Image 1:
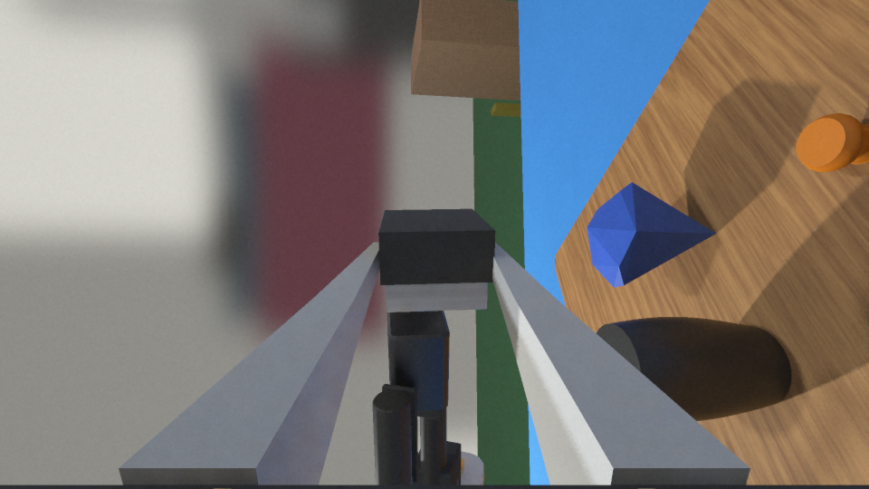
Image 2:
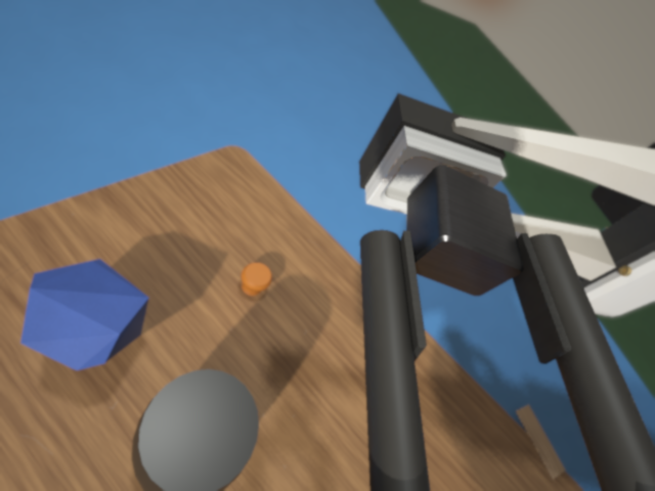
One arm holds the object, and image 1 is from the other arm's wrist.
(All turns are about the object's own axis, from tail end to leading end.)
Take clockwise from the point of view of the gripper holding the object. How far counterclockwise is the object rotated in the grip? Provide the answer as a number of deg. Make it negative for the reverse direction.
-22
